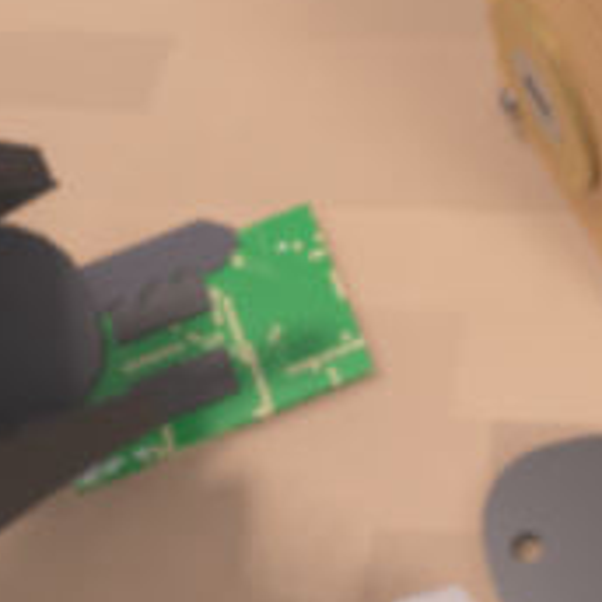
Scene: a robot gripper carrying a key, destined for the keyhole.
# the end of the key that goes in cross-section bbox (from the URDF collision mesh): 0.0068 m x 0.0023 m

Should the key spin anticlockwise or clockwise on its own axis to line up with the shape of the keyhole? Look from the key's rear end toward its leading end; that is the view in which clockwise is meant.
Anticlockwise

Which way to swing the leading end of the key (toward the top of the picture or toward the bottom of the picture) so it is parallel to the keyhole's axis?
Up

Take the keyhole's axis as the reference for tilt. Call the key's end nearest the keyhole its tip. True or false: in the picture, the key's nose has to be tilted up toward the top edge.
True

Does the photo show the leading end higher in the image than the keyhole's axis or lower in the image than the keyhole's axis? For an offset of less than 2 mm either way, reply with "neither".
neither

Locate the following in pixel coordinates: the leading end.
(237, 235)

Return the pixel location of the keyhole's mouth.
(537, 96)

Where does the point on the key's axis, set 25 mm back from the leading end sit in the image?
(34, 317)

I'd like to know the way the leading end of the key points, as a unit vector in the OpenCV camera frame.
[0.90, -0.40, 0.18]

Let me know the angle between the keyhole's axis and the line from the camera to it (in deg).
77 degrees

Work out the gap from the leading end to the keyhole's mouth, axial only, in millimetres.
41.1 mm

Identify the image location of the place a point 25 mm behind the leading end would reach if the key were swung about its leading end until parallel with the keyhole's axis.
(38, 325)

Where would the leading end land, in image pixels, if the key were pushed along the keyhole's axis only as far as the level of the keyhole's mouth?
(540, 98)

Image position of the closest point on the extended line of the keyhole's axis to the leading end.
(236, 232)
